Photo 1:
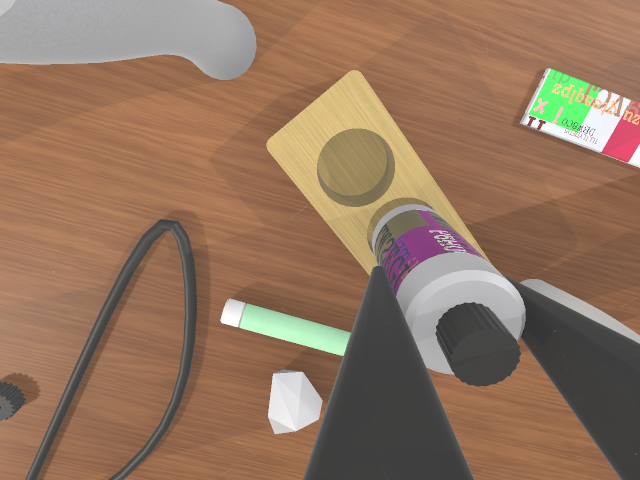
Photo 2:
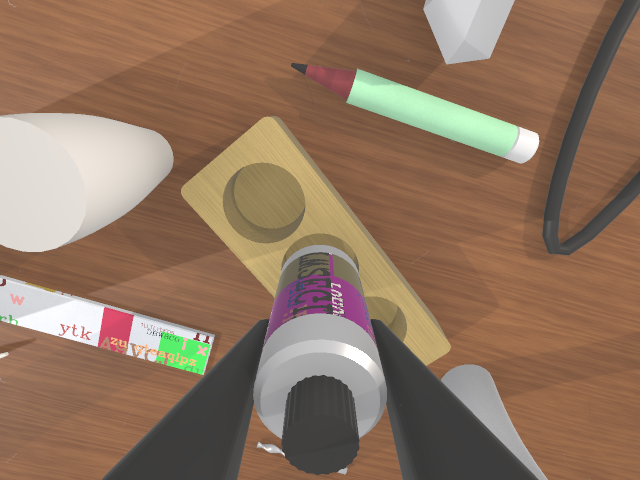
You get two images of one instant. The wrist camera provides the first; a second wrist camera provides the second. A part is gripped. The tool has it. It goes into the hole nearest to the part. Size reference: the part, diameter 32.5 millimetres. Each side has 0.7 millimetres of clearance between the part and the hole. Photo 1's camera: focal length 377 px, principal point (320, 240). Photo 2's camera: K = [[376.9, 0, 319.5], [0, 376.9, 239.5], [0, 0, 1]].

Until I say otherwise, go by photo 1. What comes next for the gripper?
It's lined up and straight, so slide it straight in.
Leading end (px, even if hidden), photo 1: (408, 239)
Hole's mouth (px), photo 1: (403, 233)
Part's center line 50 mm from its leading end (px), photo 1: (444, 294)
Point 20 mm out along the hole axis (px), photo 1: (414, 249)
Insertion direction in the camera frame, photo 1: [0.00, -0.34, 0.94]
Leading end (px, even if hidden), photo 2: (319, 280)
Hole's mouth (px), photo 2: (320, 270)
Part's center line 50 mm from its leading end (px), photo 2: (320, 354)
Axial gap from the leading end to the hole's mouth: 9.2 mm
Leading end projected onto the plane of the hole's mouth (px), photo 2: (319, 271)
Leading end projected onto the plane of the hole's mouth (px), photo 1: (404, 232)
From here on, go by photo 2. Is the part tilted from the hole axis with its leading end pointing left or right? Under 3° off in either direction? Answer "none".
none
